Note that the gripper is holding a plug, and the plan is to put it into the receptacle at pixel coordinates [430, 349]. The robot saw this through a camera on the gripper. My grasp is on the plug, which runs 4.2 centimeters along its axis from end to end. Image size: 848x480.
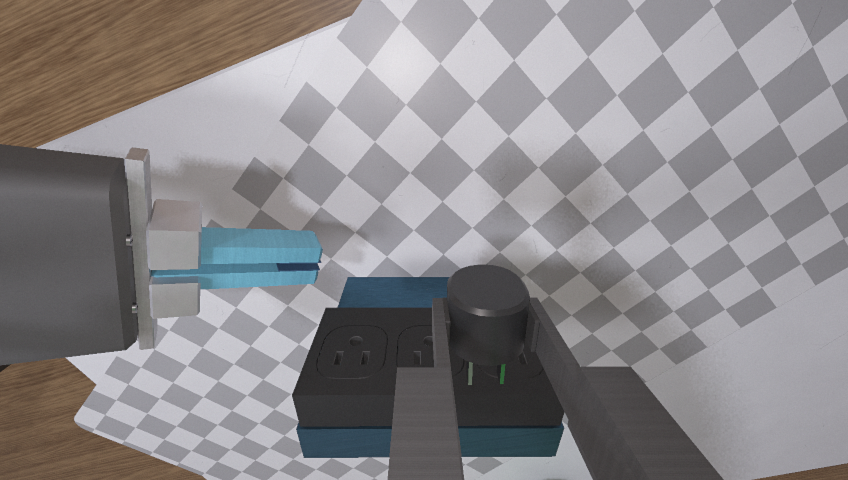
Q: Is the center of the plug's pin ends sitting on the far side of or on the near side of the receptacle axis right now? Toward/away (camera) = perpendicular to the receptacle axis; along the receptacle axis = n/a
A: near side
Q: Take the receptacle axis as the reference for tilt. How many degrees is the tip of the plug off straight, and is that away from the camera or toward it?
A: 2°, toward the camera
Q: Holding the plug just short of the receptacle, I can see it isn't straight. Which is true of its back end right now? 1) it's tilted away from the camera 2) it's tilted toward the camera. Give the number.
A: 1
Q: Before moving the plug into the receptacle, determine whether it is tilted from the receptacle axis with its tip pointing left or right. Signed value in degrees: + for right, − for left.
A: 2
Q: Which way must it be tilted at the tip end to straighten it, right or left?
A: left
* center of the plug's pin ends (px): (482, 369)
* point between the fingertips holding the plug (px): (483, 311)
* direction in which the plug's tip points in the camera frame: [0.03, 0.90, 0.43]
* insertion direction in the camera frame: [-0.01, 0.88, 0.47]
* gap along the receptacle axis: 9.5 mm
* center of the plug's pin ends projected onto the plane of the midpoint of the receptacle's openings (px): (480, 384)
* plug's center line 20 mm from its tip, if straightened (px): (486, 333)
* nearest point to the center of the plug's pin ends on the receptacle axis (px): (430, 334)
